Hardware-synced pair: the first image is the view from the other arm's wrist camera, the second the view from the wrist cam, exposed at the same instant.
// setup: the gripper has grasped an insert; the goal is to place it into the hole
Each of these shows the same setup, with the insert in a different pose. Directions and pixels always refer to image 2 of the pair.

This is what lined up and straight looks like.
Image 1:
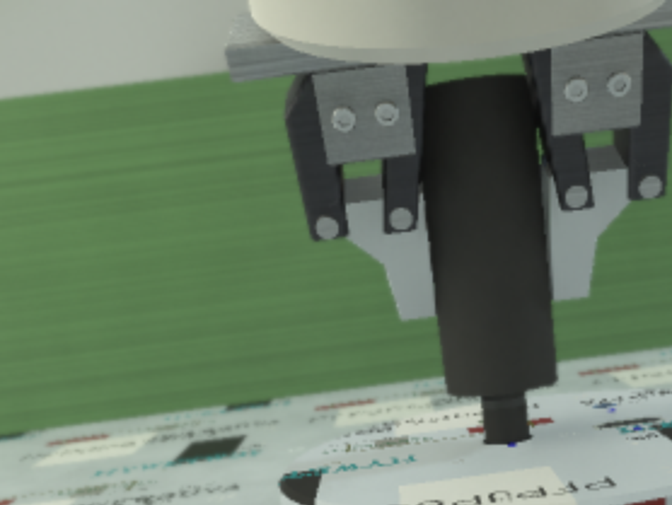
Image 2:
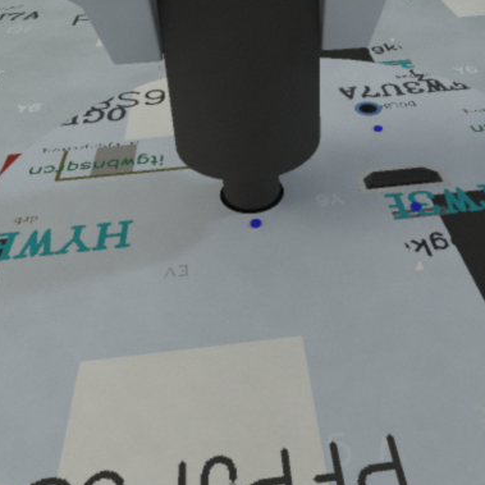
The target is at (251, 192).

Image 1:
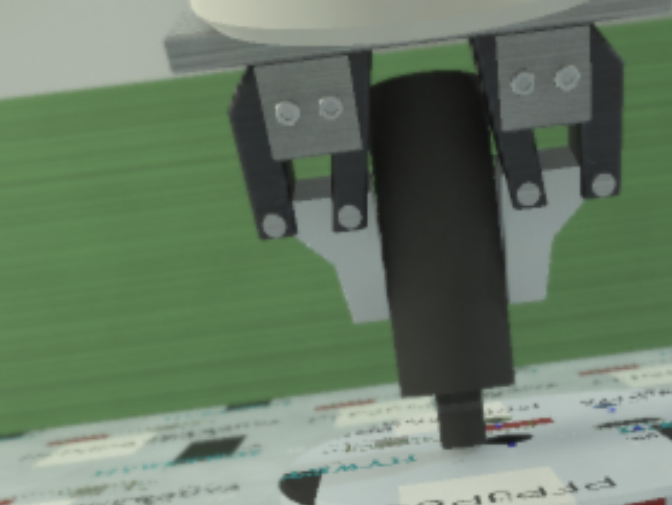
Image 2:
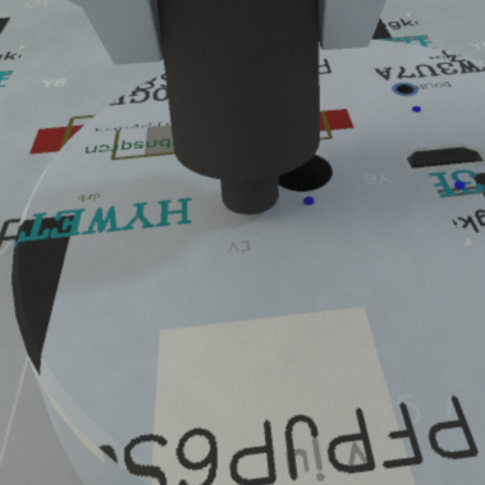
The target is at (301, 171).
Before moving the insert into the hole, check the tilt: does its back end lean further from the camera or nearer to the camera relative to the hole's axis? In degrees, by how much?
7° further

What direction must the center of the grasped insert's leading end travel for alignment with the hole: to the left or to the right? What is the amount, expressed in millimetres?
10.0 mm right

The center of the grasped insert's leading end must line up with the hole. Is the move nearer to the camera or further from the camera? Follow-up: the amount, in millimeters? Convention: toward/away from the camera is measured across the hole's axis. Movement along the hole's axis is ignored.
8.6 mm further

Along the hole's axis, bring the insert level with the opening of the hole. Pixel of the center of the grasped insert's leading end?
(250, 203)

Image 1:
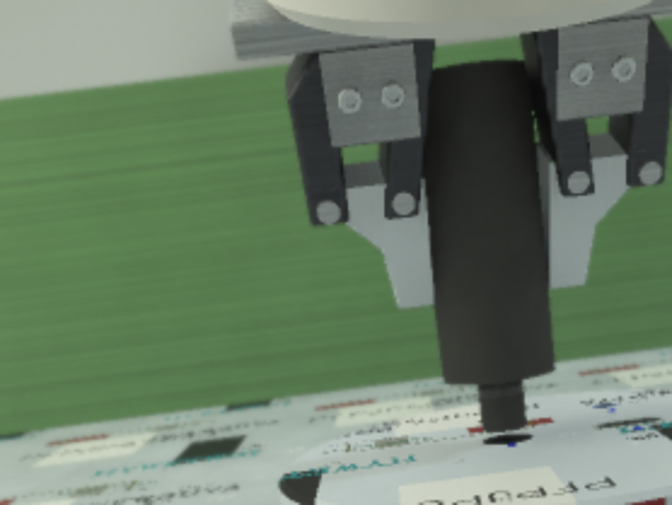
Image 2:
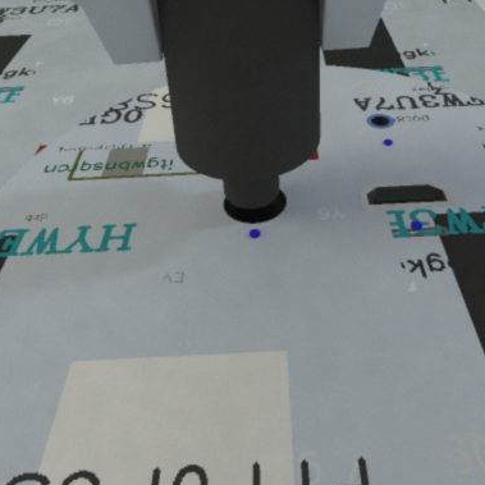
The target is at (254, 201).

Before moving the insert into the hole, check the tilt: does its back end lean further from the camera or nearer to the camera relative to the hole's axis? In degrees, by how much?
0°

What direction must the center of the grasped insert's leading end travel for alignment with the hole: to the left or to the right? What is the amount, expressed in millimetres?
0.4 mm right

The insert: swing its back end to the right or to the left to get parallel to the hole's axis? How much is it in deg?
0°

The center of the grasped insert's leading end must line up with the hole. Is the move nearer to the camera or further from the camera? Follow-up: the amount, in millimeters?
0.2 mm further

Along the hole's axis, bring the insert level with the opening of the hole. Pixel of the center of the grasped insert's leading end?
(252, 202)

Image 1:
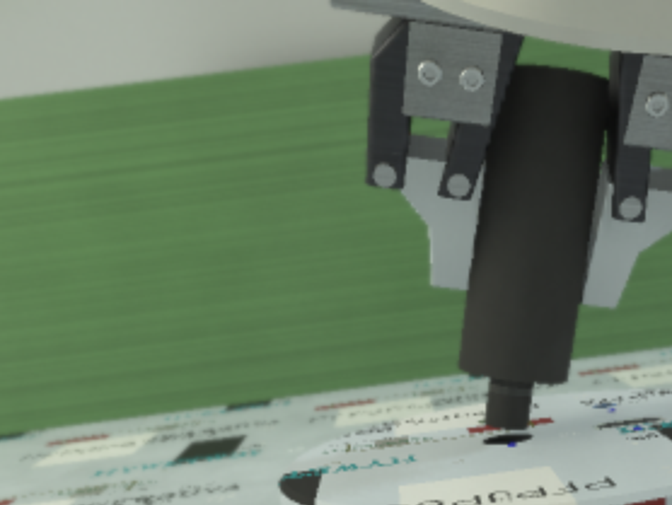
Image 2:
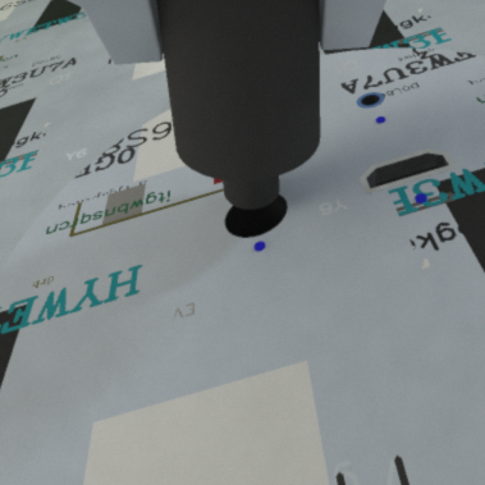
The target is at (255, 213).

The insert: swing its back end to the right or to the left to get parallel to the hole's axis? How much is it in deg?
13° left

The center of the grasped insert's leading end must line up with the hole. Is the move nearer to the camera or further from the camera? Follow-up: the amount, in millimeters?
3.3 mm nearer

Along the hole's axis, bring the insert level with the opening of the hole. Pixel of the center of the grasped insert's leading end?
(255, 201)

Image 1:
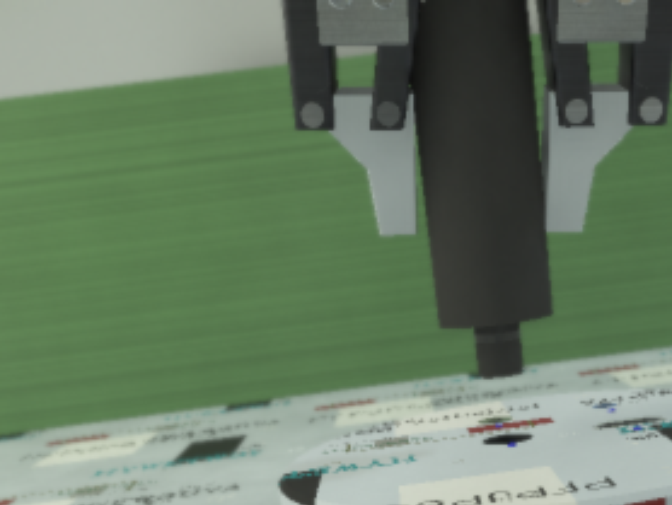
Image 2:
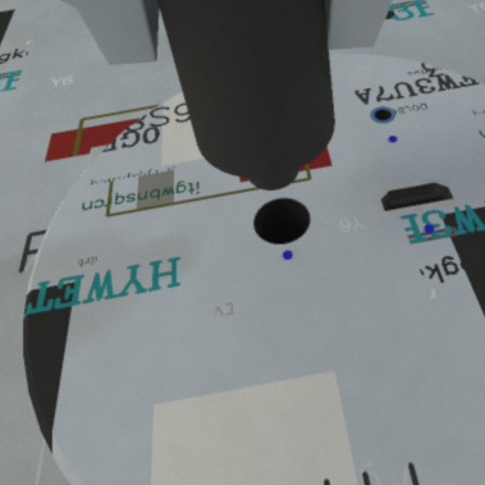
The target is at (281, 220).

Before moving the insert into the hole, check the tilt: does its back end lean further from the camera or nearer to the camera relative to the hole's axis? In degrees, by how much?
0°

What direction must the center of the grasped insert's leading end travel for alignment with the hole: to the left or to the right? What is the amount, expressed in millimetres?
0.1 mm left

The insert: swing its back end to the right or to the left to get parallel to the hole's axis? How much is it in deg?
0°

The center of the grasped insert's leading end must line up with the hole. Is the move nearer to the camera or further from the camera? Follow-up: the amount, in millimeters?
0.2 mm nearer

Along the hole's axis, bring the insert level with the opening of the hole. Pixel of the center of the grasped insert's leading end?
(282, 219)
